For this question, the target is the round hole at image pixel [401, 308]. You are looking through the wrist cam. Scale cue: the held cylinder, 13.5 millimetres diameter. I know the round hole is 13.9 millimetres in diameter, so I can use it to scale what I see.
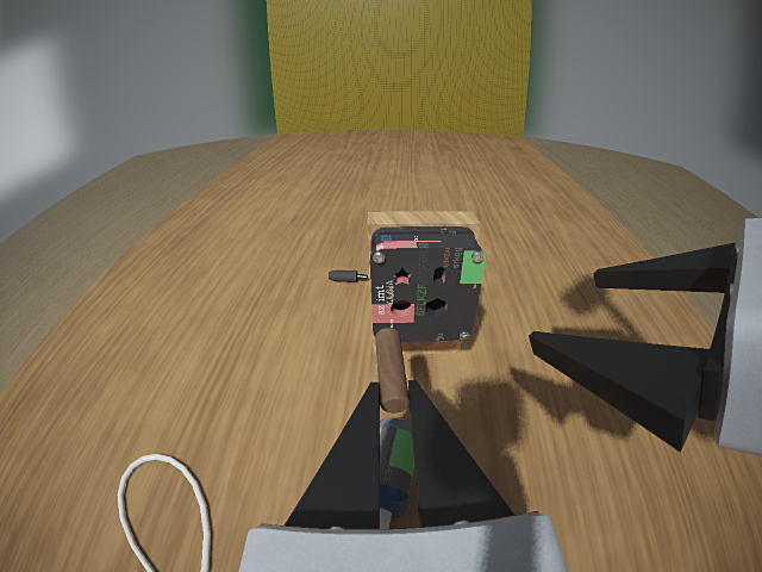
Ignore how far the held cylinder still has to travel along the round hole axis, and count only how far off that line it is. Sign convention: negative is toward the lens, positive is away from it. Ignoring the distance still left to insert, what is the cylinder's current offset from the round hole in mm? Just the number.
-8.6
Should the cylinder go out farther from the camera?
Yes
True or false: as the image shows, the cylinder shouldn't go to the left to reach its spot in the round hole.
True
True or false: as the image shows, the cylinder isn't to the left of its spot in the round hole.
False
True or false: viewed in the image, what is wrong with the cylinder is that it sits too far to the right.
False
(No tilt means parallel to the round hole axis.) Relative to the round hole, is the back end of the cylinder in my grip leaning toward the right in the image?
Yes
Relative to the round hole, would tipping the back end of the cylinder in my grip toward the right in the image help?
No
